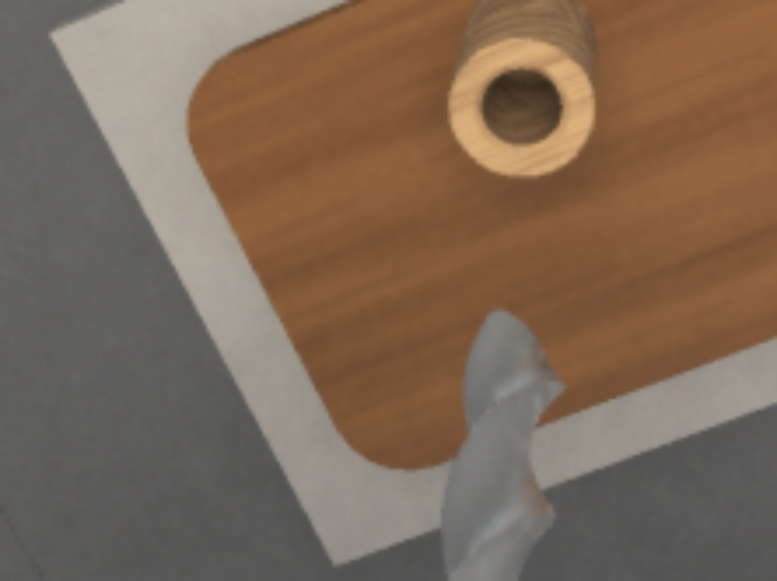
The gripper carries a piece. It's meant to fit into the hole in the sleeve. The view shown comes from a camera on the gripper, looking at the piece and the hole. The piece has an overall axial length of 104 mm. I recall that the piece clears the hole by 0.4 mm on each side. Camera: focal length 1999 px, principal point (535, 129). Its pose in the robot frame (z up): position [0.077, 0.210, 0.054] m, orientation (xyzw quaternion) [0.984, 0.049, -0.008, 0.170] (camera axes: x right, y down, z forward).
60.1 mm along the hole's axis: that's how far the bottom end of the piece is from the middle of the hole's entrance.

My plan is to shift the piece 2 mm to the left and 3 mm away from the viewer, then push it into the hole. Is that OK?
Not yet. That move goes the wrong way. Shift the piece 2 mm to the left and 3 mm toward the viewer. Then push it straight in.
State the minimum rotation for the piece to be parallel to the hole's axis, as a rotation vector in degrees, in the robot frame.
[0, 1, 0]
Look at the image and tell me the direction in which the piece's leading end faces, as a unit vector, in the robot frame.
[0.01, 0.00, -1.00]
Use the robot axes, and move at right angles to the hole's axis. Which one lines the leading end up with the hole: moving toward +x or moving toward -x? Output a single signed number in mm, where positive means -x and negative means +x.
2
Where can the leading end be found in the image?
(518, 349)
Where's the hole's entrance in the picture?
(521, 110)
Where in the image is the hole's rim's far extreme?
(517, 148)
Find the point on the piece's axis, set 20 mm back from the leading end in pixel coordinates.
(506, 450)
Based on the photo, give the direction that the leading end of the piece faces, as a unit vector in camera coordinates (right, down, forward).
[0.04, -0.33, 0.94]
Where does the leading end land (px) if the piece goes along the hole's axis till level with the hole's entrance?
(537, 137)
